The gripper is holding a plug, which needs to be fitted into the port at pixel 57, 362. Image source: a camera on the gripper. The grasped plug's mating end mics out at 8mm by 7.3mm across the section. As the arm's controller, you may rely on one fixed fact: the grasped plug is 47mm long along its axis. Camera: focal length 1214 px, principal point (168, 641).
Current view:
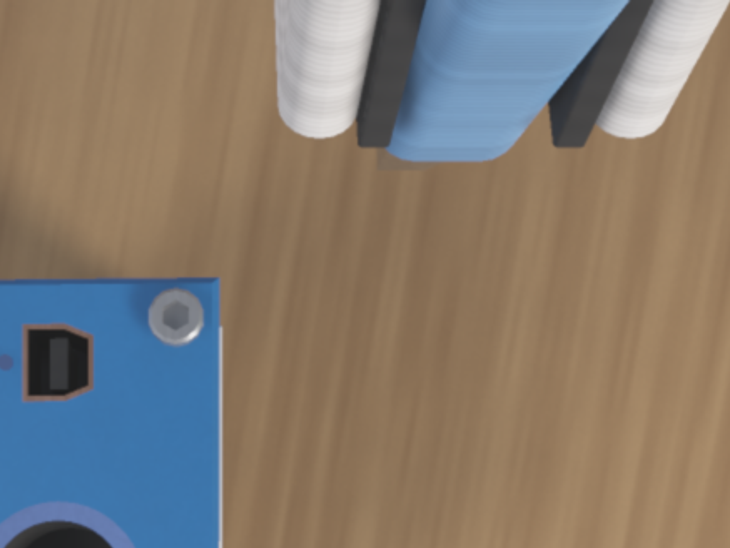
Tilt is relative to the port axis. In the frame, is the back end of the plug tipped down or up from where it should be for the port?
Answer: down
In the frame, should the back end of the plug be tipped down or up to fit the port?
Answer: up
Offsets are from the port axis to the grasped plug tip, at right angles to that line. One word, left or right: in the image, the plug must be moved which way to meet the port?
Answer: left
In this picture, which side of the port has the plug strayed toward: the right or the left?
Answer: It has strayed toward the right.
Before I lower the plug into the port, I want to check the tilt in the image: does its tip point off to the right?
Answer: No
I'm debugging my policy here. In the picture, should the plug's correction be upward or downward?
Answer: Downward
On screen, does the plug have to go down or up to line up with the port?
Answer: Down
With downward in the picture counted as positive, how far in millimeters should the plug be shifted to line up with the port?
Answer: +12.4 mm
